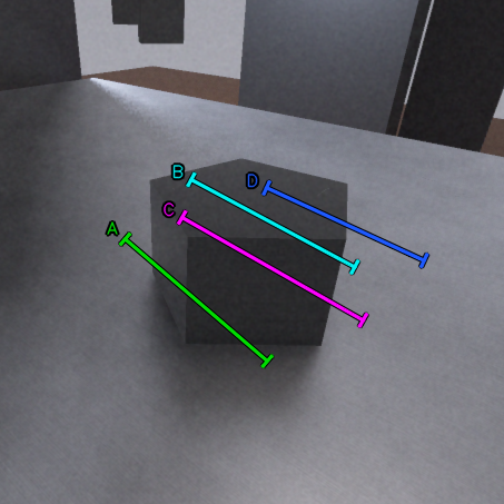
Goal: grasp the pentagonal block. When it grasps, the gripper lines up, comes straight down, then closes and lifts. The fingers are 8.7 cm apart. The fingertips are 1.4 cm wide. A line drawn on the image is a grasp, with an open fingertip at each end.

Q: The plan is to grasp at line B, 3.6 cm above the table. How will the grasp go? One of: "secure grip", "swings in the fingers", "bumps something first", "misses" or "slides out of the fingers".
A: secure grip
